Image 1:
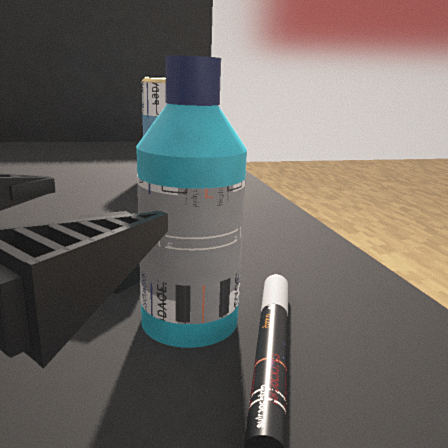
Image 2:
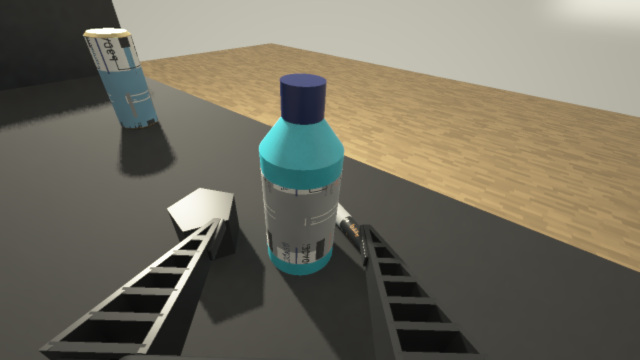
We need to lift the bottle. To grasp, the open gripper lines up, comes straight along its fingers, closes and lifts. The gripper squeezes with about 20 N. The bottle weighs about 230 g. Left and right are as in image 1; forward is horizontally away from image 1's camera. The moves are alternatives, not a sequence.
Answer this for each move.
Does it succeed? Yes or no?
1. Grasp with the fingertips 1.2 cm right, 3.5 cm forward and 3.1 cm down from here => No
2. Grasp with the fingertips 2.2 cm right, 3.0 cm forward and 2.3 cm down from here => No
